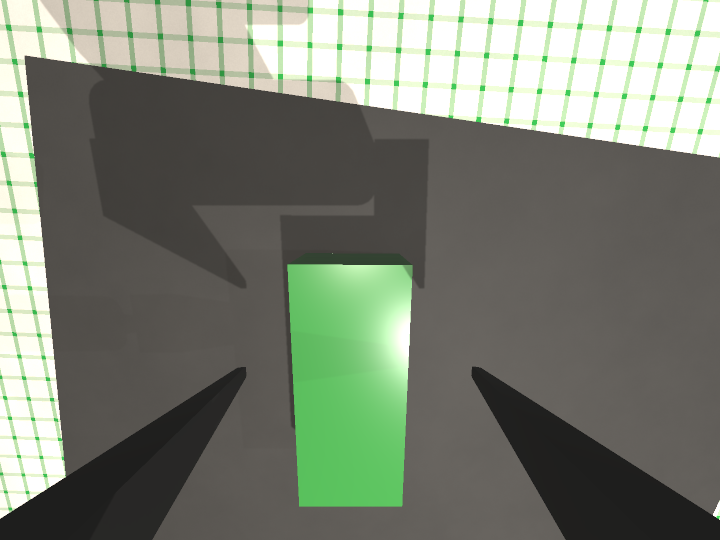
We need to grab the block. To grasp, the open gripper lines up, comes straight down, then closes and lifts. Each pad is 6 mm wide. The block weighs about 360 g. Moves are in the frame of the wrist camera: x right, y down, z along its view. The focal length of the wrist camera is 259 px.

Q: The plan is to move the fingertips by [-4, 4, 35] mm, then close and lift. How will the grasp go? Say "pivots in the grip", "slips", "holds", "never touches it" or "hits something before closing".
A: holds

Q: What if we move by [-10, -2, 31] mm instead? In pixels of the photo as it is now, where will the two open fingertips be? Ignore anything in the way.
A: [252, 347] and [432, 347]

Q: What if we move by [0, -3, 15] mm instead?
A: [258, 355] and [459, 355]
